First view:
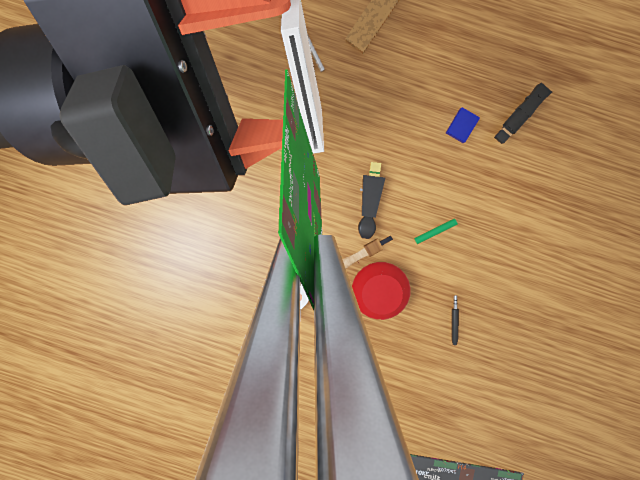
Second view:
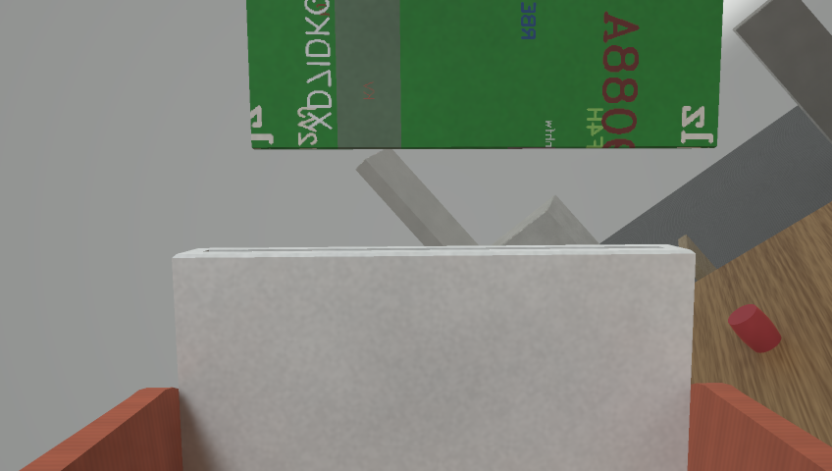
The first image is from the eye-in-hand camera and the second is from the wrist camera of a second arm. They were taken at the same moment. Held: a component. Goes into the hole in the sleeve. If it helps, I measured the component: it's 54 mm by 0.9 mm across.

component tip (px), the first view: (304, 127)
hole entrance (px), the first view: (305, 98)
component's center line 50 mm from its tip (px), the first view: (305, 208)
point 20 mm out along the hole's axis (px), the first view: (305, 124)
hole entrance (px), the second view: (433, 248)
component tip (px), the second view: (489, 148)
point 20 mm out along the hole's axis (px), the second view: (432, 80)
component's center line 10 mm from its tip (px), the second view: (489, 60)
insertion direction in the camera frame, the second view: [0.01, 1.00, 0.10]
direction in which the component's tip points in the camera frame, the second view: [0.01, 1.00, 0.10]
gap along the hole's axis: 11.8 mm
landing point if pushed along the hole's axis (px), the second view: (489, 250)
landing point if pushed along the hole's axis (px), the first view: (304, 112)

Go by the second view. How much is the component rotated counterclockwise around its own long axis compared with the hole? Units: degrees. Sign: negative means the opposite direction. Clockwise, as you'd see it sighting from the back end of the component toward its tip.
3

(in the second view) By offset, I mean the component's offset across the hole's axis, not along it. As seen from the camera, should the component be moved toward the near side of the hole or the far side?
far

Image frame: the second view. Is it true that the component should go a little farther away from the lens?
Yes

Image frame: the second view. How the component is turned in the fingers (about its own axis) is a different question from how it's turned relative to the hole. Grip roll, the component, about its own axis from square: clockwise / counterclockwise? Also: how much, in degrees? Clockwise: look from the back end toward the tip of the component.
counterclockwise, 15°

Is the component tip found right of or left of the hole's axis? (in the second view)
right

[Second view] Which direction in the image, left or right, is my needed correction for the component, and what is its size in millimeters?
Left, 6.7 mm
